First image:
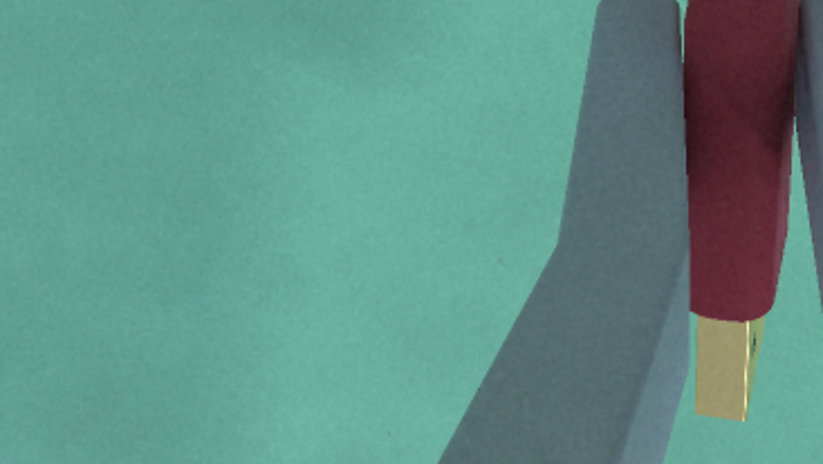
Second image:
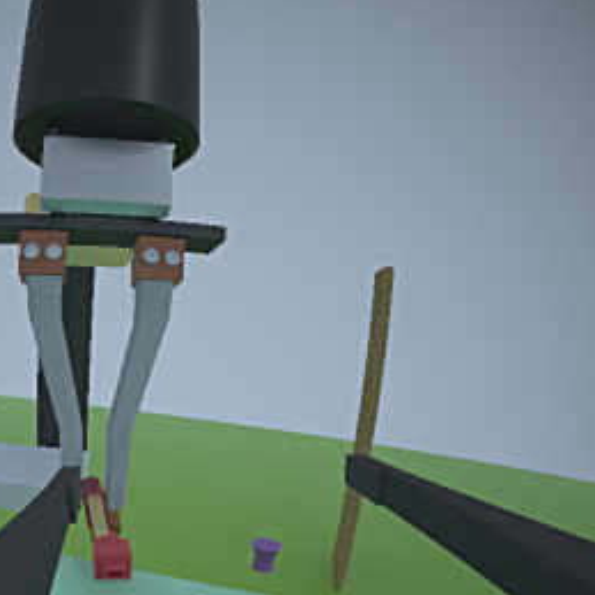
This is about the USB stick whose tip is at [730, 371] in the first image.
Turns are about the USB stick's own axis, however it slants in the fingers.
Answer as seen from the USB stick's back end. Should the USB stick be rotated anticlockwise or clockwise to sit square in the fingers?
Anticlockwise
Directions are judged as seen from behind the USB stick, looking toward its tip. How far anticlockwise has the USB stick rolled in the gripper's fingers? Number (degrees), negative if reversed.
-11
